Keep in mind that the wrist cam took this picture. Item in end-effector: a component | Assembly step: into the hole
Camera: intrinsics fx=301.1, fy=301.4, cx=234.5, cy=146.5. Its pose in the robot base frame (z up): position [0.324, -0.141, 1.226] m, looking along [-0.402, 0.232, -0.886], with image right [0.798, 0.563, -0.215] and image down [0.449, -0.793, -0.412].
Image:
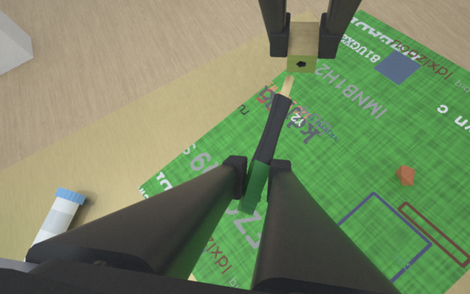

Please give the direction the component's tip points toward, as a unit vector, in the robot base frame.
[-0.26, 0.97, 0.03]
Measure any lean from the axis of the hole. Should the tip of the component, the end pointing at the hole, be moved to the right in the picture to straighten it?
No
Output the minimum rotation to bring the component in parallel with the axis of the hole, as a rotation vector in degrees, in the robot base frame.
[1, 0, 12]
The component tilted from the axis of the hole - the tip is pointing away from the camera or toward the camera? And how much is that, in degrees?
Toward, 0.5°
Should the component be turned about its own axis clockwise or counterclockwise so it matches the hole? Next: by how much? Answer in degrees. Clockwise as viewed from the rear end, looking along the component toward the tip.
Can't tell exactly from this view: somewhere between 8.0° counterclockwise and 53.0° counterclockwise. A closer look or another angle would help.
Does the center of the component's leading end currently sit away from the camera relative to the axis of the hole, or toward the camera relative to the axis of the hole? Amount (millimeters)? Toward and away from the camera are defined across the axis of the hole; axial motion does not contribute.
Toward, 1.0 mm
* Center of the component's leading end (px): (290, 77)
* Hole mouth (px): (301, 64)
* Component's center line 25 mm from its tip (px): (277, 115)
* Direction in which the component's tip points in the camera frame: [0.33, -0.89, 0.30]
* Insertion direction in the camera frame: [0.14, -0.93, 0.35]
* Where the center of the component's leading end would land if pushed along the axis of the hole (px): (291, 62)
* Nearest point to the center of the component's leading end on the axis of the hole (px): (300, 78)
